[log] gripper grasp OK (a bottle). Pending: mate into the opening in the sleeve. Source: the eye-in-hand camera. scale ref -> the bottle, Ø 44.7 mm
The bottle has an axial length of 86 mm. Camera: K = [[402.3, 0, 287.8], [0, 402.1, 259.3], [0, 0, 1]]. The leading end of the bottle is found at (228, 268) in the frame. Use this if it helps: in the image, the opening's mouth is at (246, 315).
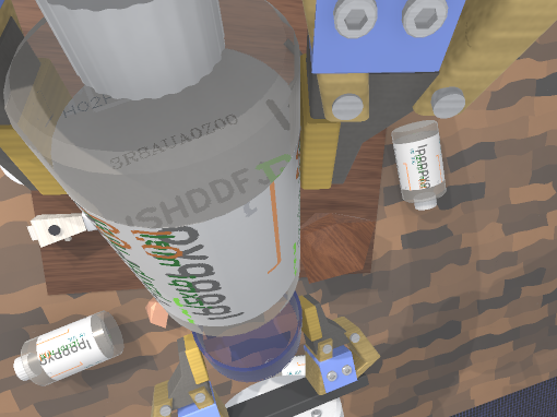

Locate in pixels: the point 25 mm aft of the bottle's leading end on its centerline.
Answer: (213, 225)
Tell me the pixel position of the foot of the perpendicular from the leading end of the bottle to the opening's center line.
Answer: (228, 255)
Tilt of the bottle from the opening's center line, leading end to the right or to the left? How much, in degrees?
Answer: 1° right
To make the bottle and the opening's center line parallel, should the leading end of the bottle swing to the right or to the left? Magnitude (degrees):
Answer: 1° left
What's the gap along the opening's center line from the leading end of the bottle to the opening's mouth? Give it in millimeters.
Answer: 55 mm
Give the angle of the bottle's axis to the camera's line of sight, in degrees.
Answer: 28
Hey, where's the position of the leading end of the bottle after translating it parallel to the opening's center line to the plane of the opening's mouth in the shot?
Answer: (246, 325)
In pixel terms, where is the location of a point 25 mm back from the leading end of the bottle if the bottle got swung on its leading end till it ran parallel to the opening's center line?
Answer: (214, 225)
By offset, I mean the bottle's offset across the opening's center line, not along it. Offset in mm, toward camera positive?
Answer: 5 mm
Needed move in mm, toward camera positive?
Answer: -5 mm
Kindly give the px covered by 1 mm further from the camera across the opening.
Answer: 2.1
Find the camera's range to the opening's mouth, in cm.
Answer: 17.9 cm
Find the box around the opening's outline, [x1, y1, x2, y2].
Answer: [194, 268, 298, 367]
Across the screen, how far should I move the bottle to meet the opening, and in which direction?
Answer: 1 mm to the right
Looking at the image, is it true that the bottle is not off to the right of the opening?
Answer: Yes
